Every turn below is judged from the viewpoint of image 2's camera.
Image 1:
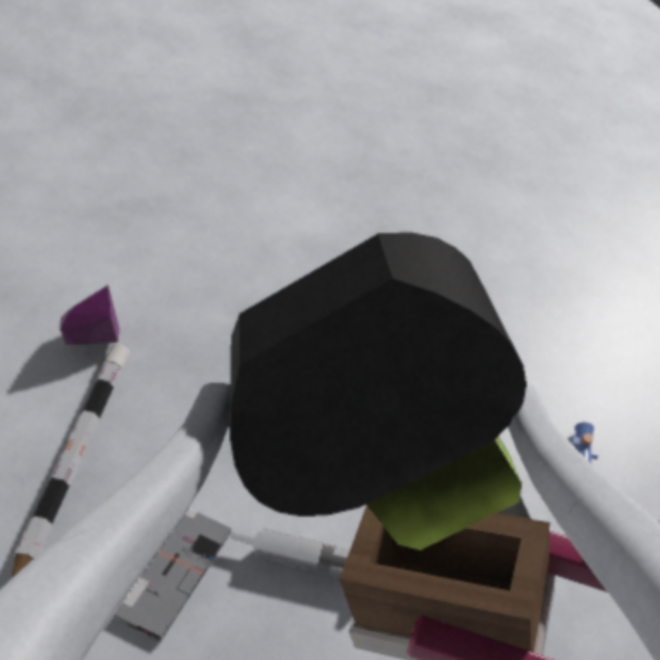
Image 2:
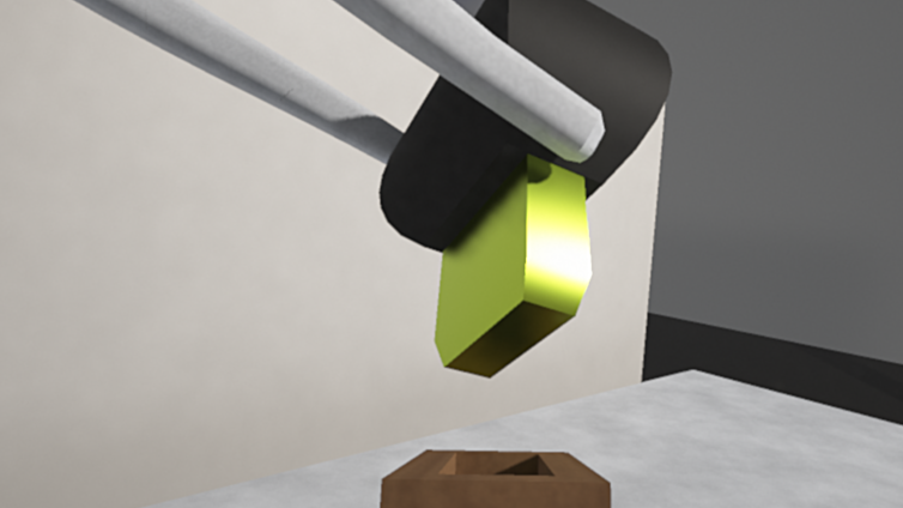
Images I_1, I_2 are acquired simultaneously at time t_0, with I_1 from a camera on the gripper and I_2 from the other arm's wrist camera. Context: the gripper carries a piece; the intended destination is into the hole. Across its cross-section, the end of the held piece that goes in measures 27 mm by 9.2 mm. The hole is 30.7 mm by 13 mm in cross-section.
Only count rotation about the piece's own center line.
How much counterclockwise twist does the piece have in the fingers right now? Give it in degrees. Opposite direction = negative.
-9
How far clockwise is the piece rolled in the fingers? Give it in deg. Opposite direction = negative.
9
